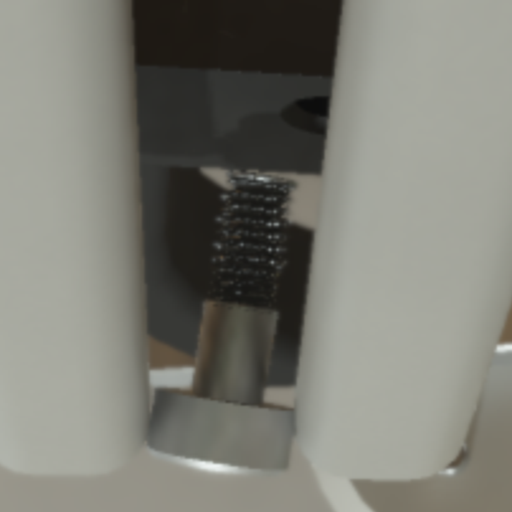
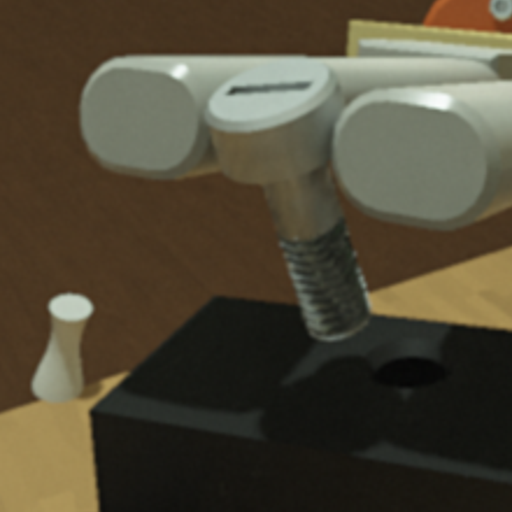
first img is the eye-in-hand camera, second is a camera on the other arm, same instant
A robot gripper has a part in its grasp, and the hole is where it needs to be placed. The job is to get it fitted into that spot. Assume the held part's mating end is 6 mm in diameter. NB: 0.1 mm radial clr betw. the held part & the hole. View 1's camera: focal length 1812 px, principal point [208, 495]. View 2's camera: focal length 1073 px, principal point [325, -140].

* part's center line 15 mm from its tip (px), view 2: [294, 170]
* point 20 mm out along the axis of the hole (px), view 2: [390, 138]

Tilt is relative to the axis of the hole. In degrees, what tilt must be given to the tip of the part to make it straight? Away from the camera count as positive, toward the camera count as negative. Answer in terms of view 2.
-11°

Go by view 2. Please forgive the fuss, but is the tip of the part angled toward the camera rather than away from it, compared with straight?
No

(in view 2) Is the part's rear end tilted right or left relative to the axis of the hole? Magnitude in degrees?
10° left

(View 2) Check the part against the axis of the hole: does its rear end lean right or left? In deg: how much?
10° left
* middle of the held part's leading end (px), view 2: [339, 319]
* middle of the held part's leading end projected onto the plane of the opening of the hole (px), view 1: [266, 123]
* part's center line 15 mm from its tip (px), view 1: [231, 367]
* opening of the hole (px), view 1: [334, 116]
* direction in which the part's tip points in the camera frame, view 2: [0.26, 0.94, 0.23]
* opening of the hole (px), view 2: [409, 362]
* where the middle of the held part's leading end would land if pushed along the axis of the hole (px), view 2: [344, 368]

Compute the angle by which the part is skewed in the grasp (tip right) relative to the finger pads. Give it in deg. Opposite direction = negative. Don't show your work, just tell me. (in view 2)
+8
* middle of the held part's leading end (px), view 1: [262, 176]

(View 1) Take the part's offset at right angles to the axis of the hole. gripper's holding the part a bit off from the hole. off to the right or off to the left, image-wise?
to the left
